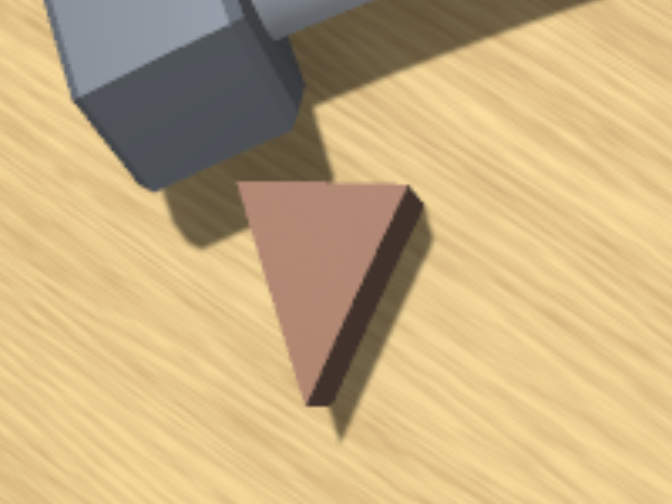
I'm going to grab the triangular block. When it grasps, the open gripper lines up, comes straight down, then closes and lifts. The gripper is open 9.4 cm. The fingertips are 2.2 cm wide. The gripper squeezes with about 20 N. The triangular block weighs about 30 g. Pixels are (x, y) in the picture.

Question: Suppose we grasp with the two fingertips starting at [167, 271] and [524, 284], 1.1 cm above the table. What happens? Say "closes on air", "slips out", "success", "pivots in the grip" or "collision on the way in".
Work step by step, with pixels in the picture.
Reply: Way in: clear.
The fingers overlap it by 1.8 cm from their tips.
Width at the pads: 3.4 cm
Once gripped, the pads press on it about 20° from head-on.
Weight: about 30 g
Center of mass: [328, 263], 0.2 cm horizontally from the middle of where it's gripped
The pads can hold that.
Answer: success
